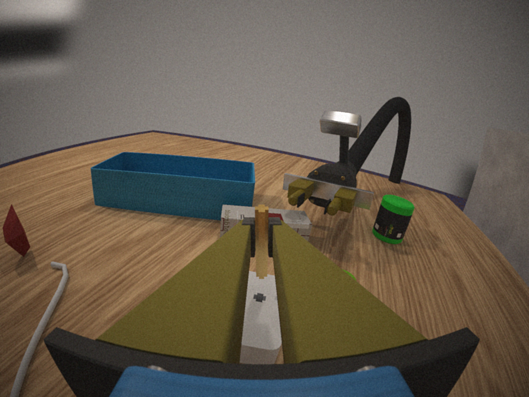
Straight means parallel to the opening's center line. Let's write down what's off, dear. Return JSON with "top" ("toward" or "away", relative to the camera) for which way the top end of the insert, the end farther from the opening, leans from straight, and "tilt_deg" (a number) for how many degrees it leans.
{"top": "toward", "tilt_deg": 9}

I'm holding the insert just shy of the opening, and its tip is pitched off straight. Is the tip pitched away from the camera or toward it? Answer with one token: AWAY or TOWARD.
AWAY

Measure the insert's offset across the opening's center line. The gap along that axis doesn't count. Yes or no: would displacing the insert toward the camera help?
Yes

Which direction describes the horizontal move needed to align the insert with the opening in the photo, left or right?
Right

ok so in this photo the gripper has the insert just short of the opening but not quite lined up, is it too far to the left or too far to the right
too far to the left

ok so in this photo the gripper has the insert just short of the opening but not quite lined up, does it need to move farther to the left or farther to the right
farther to the right

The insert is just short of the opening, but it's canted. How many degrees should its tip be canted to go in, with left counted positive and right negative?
+6°
